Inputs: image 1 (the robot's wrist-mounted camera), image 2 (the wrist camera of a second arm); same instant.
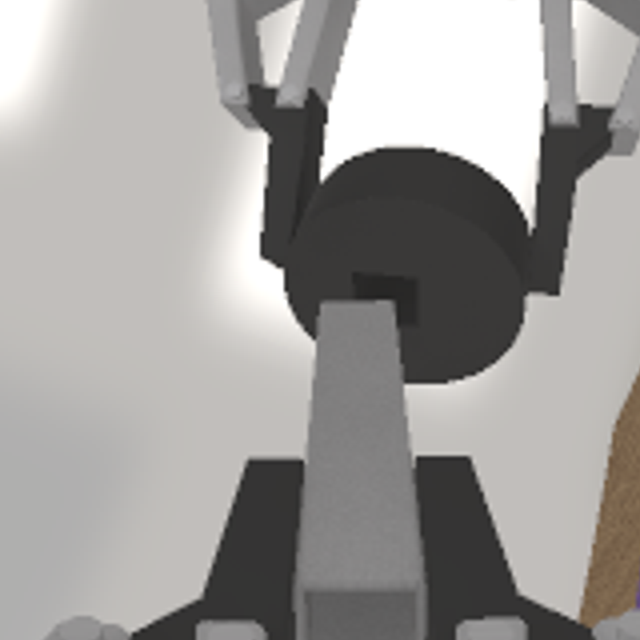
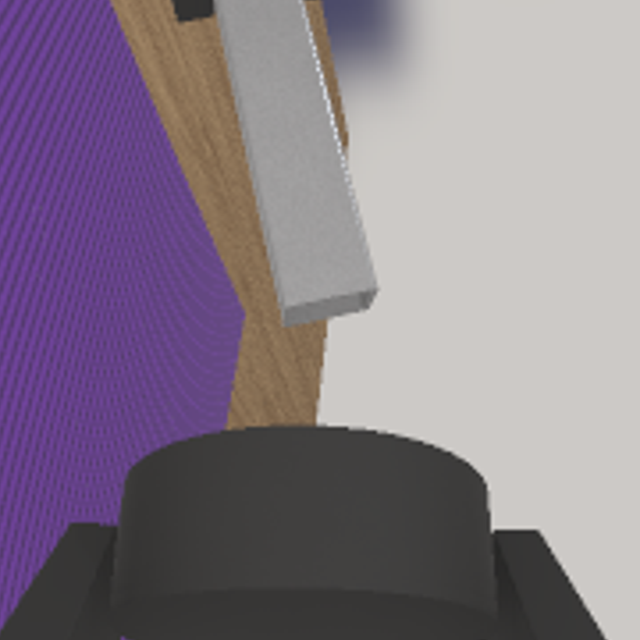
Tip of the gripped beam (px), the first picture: [357, 335]
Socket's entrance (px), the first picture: [385, 300]
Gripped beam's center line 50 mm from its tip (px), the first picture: [358, 457]
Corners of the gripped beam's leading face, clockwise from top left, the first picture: [319, 301], [394, 300], [393, 368], [321, 369]
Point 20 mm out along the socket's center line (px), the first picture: [367, 359]
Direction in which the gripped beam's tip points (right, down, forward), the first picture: [-0.01, -0.28, 0.96]
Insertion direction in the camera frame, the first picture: [0.22, -0.61, 0.76]
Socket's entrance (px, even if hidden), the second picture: [329, 507]
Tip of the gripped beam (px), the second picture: [329, 308]
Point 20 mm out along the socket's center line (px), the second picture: [329, 399]
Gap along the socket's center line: 28.4 mm
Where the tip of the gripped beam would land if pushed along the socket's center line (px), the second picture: [329, 470]
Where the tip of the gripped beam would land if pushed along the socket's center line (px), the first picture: [385, 249]

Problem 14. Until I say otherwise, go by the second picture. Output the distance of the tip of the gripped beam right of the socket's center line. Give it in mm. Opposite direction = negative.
-0.1

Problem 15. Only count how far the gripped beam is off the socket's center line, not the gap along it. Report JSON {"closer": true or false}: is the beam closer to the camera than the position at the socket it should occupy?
{"closer": true}

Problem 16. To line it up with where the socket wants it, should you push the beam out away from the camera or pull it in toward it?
Push out

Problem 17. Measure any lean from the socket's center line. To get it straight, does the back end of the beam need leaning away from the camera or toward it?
Away from the camera

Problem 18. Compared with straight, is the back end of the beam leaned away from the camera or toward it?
Toward the camera

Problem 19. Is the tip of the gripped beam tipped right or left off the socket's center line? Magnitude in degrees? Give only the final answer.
Right, 12.9°

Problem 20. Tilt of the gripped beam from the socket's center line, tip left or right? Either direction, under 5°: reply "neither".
Right

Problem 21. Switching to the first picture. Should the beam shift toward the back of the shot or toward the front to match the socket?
Toward the back

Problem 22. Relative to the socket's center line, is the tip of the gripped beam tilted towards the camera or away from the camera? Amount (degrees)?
Away, 24.5°

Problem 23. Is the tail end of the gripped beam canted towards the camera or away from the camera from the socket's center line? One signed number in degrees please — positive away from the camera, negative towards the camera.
-24.5
